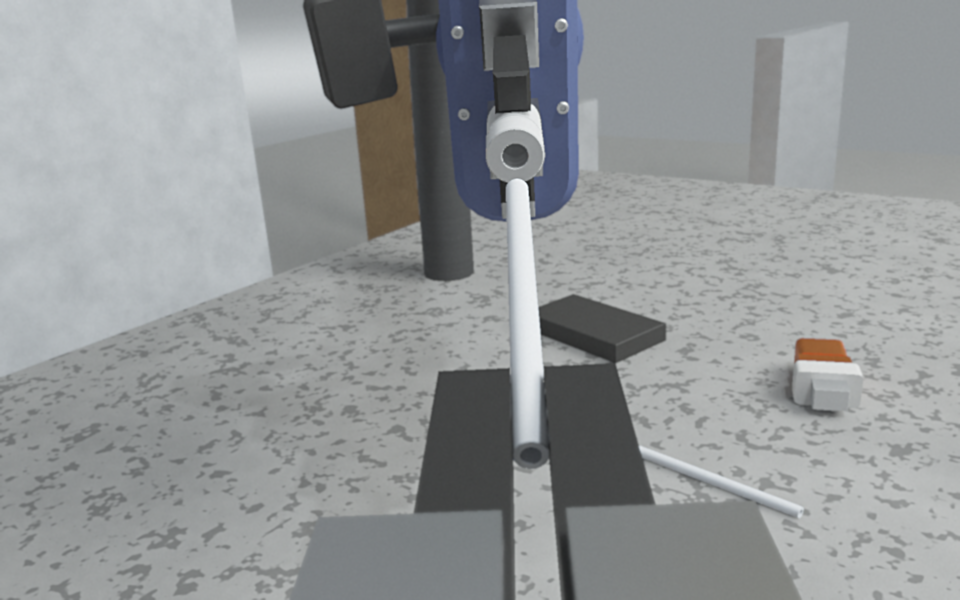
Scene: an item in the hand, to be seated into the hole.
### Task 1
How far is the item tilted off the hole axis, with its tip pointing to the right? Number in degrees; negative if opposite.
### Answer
0
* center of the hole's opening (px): (515, 156)
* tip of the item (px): (516, 189)
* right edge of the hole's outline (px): (528, 155)
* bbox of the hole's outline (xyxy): [502, 143, 528, 168]
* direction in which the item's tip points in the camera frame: [0.02, -0.50, 0.87]
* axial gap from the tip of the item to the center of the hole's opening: 25.5 mm
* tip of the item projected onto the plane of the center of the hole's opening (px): (515, 157)
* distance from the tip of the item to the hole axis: 0.4 mm
